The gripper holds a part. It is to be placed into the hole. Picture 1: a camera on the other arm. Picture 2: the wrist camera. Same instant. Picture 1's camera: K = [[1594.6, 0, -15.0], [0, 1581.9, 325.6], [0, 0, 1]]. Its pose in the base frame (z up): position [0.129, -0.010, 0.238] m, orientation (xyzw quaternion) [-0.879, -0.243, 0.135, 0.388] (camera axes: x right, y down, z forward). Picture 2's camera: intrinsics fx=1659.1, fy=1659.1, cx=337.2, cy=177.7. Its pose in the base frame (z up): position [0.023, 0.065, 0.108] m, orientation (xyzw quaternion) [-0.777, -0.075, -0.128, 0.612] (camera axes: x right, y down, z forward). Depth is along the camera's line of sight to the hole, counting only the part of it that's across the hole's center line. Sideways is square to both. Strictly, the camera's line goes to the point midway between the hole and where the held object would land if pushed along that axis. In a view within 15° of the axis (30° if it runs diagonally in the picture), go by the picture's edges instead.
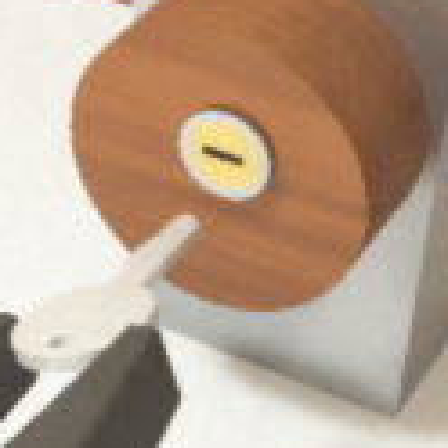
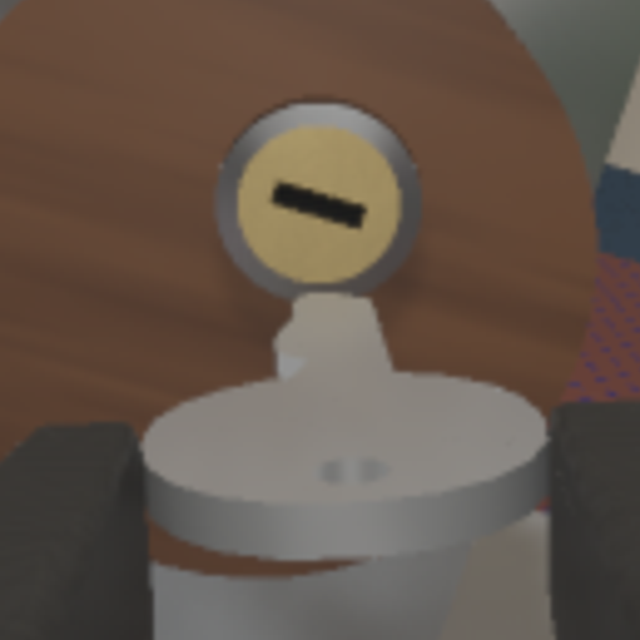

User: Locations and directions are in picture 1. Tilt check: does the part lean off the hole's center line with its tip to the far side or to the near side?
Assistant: far side

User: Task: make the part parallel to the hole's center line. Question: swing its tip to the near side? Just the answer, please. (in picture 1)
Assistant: yes
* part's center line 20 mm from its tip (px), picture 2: (331, 379)

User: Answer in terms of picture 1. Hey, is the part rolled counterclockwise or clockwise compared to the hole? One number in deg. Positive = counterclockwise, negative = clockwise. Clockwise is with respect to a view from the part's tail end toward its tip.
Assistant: 20

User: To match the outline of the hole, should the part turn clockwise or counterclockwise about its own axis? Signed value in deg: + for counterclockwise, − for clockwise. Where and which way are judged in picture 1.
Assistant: -20
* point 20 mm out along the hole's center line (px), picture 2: (315, 271)
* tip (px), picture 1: (187, 220)
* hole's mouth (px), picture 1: (223, 155)
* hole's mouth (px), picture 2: (318, 205)
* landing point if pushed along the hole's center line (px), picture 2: (320, 253)

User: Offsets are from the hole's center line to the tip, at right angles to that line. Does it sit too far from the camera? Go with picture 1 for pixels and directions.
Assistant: Yes.

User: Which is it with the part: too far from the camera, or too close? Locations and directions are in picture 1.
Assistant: Too far from the camera, 2.7 mm.
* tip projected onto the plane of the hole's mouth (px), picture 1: (229, 176)
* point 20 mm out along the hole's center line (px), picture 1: (166, 215)
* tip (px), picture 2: (317, 305)
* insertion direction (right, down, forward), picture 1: [0.57, -0.57, 0.60]
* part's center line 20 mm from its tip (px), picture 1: (131, 279)
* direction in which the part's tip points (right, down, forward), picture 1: [0.54, -0.52, 0.66]

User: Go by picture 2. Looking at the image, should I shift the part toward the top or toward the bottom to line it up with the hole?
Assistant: Shift it toward the top of the image.
